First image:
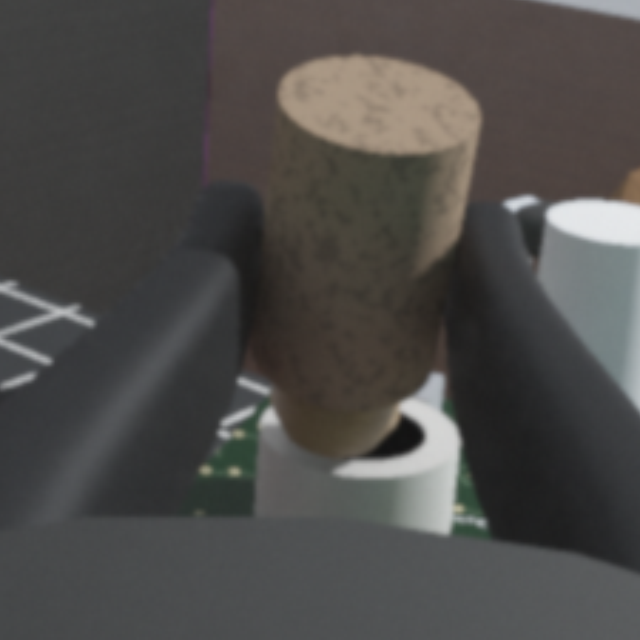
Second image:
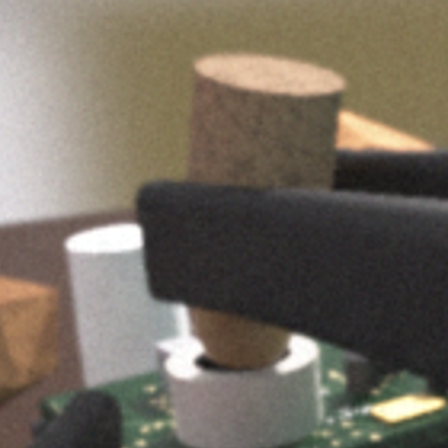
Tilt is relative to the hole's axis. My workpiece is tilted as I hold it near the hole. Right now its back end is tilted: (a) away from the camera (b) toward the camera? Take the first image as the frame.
b
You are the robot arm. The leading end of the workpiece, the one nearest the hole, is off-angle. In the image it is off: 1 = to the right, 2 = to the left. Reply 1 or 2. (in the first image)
2
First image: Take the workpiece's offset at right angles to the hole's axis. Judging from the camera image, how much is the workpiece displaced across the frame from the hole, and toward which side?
3 mm toward the left
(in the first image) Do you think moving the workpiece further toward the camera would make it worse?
Yes
